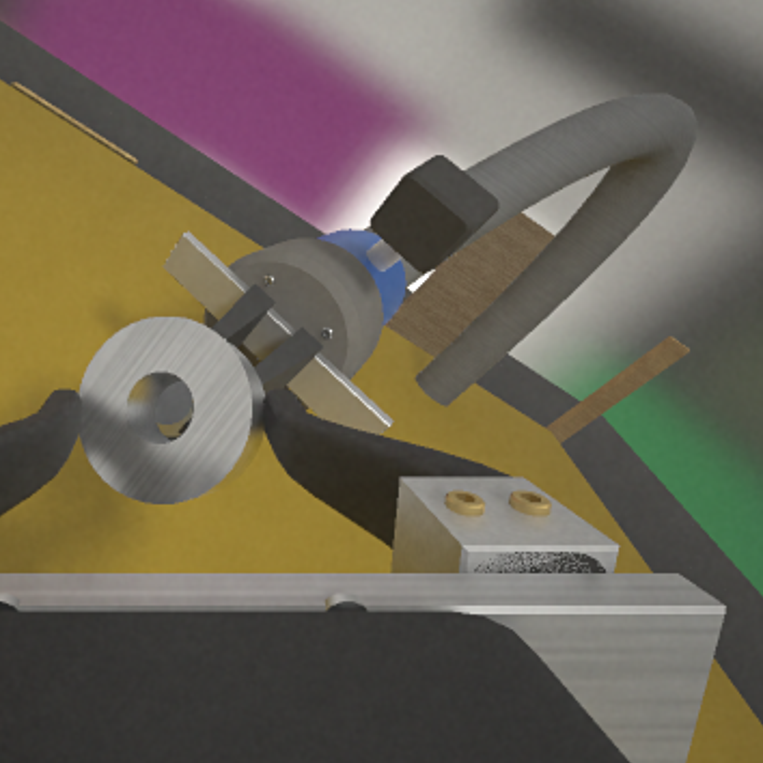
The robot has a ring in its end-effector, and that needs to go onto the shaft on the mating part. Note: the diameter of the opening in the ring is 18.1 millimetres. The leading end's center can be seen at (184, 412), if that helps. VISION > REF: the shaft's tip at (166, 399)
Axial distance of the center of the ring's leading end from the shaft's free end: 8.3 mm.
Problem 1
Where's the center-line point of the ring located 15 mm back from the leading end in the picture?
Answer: (166, 408)
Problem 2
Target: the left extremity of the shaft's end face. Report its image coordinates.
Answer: (141, 399)
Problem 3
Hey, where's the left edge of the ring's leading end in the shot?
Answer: (110, 414)
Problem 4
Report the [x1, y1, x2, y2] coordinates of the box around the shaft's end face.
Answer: [141, 374, 192, 424]
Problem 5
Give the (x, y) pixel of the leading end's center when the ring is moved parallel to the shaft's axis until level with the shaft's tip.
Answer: (185, 416)
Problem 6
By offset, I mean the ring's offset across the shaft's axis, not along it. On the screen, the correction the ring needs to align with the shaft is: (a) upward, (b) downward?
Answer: (a) upward
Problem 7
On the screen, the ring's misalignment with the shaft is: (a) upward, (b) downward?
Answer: (b) downward
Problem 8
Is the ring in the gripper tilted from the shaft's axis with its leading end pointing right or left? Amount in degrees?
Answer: 17° right
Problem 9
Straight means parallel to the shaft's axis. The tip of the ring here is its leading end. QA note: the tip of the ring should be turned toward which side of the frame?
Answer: Left
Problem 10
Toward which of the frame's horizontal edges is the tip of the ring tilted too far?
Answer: Toward the top edge
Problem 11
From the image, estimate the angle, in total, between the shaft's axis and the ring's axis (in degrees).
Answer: 18
